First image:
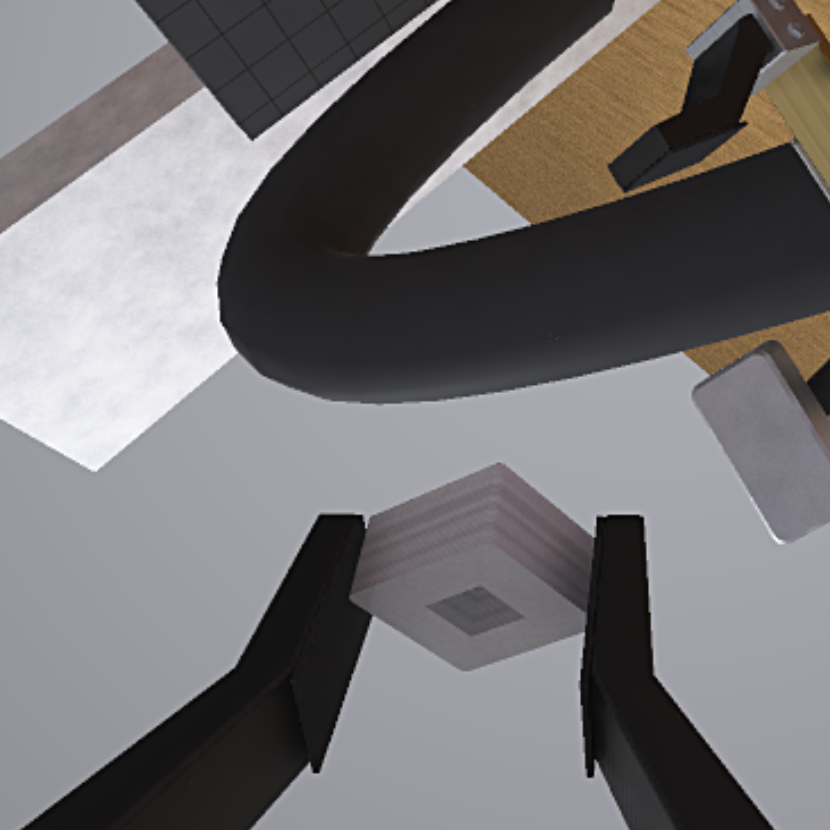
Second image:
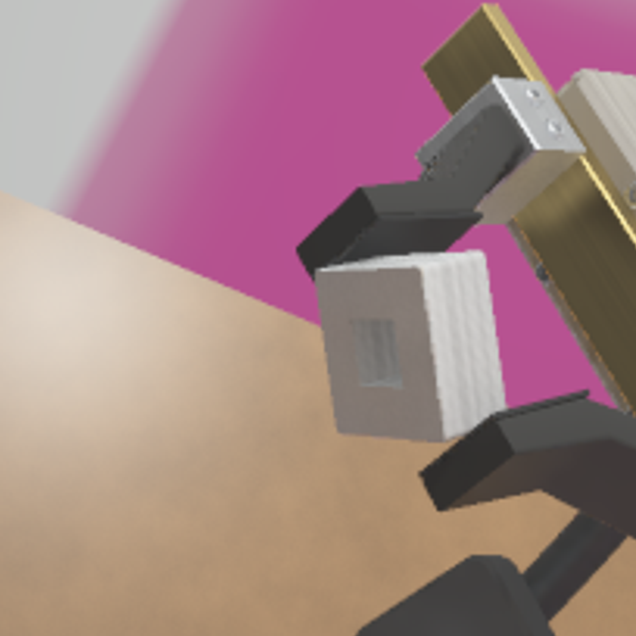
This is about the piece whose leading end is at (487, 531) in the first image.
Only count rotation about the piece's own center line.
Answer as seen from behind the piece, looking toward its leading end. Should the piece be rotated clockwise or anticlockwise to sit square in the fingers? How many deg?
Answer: clockwise, 32 degrees
